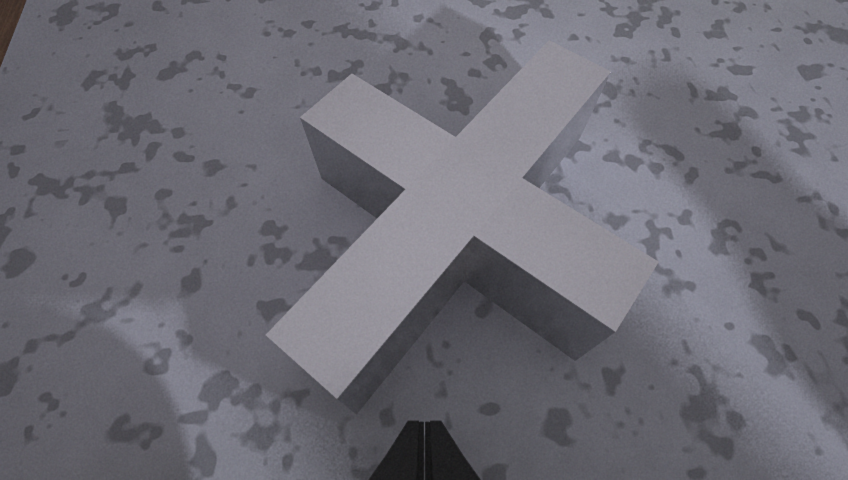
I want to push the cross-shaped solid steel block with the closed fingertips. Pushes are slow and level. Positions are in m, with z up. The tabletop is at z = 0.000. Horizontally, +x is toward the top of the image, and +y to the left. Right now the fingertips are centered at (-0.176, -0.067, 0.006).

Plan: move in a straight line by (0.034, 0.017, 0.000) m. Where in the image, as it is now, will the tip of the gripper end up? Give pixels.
(365, 315)

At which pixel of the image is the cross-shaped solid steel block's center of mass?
(460, 212)

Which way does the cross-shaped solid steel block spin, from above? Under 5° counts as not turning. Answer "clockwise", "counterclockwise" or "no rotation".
clockwise
